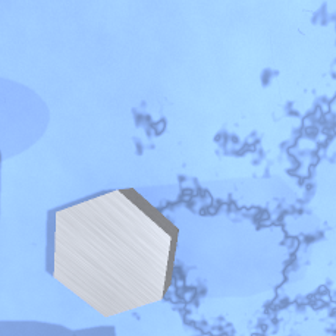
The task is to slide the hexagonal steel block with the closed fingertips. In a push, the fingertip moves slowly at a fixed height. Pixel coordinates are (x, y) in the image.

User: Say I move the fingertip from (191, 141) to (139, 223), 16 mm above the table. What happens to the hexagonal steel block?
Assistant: It slides along with almost no turn.
